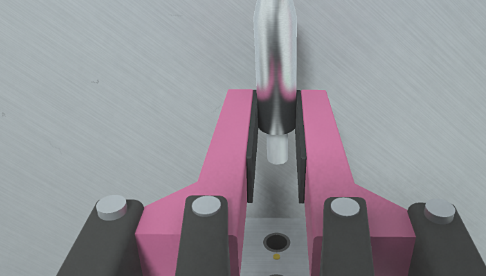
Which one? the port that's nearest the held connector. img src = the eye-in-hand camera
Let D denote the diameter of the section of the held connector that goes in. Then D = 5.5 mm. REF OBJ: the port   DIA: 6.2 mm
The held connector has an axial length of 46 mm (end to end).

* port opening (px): (276, 242)
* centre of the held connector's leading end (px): (277, 160)
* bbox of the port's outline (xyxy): [266, 234, 287, 249]
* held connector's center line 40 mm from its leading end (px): (275, 11)
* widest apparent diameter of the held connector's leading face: 14 px
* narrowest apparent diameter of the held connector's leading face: 8 px
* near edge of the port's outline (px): (276, 249)
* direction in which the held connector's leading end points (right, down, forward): [0.02, 0.85, 0.52]
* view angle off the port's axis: 46.1 degrees
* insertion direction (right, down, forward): [-0.01, 0.86, 0.51]

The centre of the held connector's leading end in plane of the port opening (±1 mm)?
no
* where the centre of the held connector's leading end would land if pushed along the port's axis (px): (276, 240)

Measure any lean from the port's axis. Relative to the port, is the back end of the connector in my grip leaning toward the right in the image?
No

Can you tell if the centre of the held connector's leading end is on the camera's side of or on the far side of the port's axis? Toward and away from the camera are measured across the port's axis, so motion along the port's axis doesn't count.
far side

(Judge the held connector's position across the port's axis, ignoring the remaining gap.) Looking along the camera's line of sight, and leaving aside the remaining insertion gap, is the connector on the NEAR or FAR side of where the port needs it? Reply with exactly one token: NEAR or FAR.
FAR

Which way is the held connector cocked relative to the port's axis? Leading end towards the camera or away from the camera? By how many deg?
away, 0.7 degrees

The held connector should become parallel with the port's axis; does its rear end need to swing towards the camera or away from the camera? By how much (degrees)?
away, 0.7 degrees

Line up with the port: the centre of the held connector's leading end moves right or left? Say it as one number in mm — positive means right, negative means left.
0.0
